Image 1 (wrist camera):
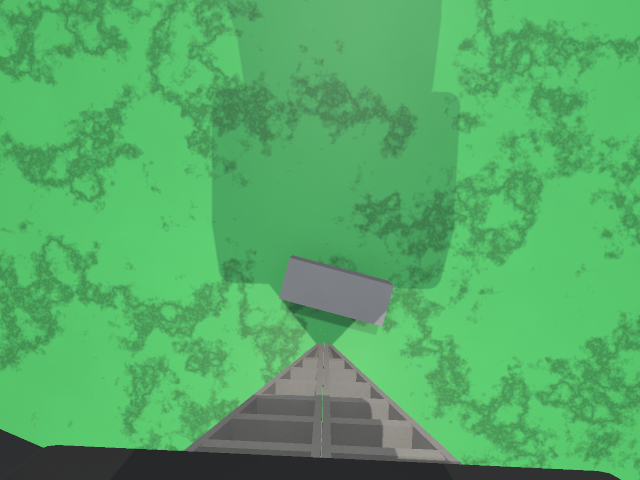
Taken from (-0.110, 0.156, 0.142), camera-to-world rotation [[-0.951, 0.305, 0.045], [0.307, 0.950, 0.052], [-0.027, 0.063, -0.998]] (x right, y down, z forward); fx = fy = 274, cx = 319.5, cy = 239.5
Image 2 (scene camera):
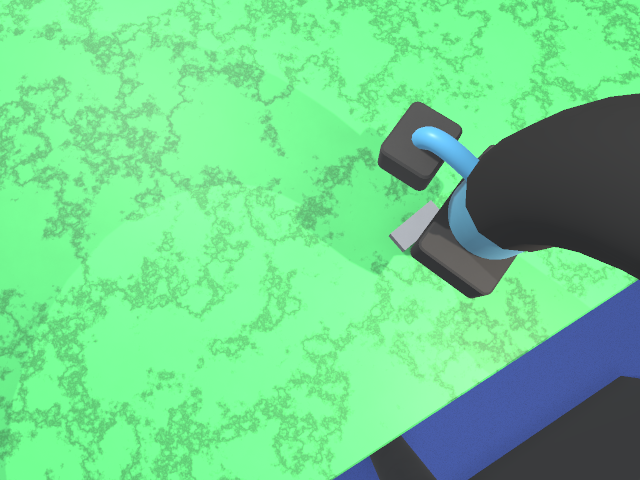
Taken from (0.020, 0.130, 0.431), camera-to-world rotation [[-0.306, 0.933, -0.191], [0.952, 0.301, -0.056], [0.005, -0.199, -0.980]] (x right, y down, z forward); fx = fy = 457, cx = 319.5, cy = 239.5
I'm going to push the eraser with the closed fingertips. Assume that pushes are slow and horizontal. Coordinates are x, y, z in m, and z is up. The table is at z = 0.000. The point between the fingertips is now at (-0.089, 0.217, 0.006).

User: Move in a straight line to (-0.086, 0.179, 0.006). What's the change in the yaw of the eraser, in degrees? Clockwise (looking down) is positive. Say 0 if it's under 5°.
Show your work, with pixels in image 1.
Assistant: The push goes from (323, 350) to (294, 280).
In image 1, it goes mostly up.
The center of mass is at (335, 289).
The push's line passes left of the center of mass.
Pushing up, left of the center of mass, turns it clockwise.
Answer: 26
